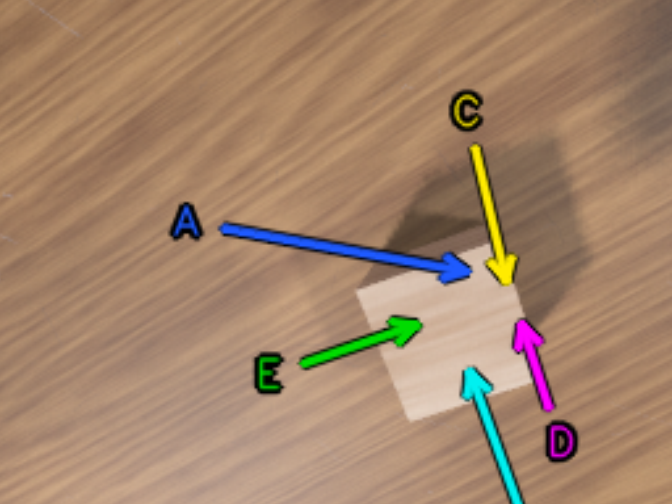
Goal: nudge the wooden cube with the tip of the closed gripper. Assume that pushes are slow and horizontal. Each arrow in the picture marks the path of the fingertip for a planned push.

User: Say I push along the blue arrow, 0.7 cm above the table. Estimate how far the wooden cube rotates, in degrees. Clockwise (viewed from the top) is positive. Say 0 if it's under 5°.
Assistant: 46
